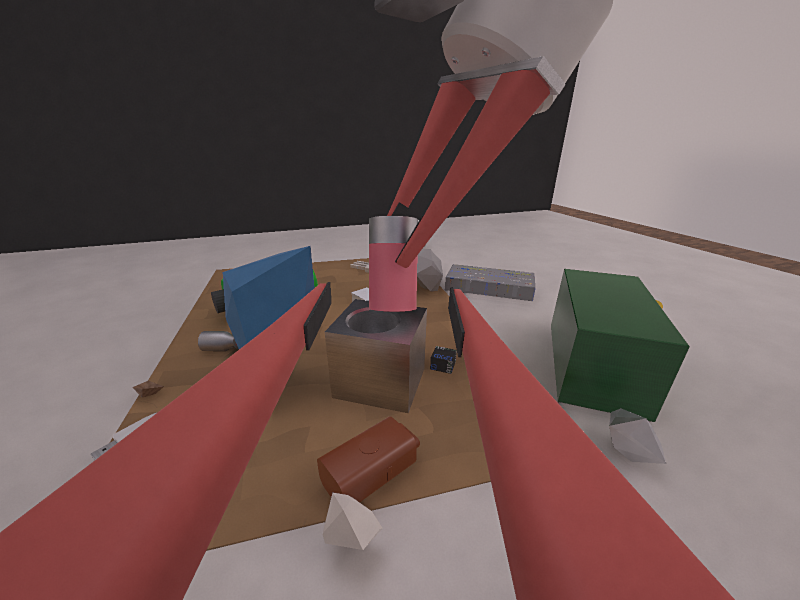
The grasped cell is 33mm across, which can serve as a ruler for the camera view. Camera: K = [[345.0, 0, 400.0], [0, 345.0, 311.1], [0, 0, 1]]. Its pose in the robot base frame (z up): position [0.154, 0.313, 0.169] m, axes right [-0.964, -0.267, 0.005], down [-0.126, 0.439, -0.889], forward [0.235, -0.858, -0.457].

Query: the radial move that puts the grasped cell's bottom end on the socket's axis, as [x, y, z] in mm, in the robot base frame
[11.5, 8.5, 0.0]
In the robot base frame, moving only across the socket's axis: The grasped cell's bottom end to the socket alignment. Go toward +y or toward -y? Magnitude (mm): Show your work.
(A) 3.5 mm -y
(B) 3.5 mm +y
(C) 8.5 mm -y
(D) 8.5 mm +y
Move to the right ≈ -13.6 mm, along [-0.95, -0.32, 0.00]
Move away from the viewer ≈ -4.4 mm, along [0.32, -0.95, 0.00]
y: -13.6 × -0.32 + -4.4 × -0.95 = 8.5 mm
So: D
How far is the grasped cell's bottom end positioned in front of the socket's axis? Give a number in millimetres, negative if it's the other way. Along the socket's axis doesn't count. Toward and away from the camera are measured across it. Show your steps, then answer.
Leading end at (392, 308), socket at (373, 319)
Gap along the axis ≈ 5.6 mm
Pushed straight in, it lands at (392, 315)
Its miss has a component of 3.0 px away from the viewer
Scale that way ≈ 0.68 px/mm
Offset = 3.0 / 0.68 = 4.4 mm
So: -4.4
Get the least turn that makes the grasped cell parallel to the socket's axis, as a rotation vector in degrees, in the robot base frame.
[-19, -5, 0]
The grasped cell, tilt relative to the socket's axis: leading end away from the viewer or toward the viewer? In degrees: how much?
Toward, 20 degrees
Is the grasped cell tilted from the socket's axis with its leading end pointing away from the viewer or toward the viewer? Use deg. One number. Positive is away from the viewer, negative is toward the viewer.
-20
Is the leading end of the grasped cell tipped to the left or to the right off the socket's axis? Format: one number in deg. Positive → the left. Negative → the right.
1
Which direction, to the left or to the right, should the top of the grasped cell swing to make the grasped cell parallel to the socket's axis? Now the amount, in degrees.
Left, 1 degree
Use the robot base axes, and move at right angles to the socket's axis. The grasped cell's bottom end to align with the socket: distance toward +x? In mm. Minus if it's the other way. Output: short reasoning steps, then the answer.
Move to the right ≈ -13.6 mm, along [-0.95, -0.32, 0.00]
Move away from the viewer ≈ -4.4 mm, along [0.32, -0.95, 0.00]
x: -13.6 × -0.95 + -4.4 × 0.32 = 11.5 mm
So: 11.5
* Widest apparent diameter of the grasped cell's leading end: 47 px
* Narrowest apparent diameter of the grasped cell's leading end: 6 px
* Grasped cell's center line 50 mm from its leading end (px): (393, 235)
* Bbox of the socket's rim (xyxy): [347, 308, 398, 332]
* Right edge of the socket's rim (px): (398, 318)
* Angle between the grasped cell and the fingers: 31 degrees
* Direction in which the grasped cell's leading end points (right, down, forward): [-0.01, 0.99, 0.13]
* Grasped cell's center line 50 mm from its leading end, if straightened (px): (392, 238)
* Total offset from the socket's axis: 14.3 mm
